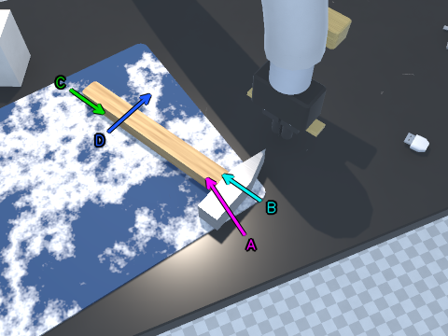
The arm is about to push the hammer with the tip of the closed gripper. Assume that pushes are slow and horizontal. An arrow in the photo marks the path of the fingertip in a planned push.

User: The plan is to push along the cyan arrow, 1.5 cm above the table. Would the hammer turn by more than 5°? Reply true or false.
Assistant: true
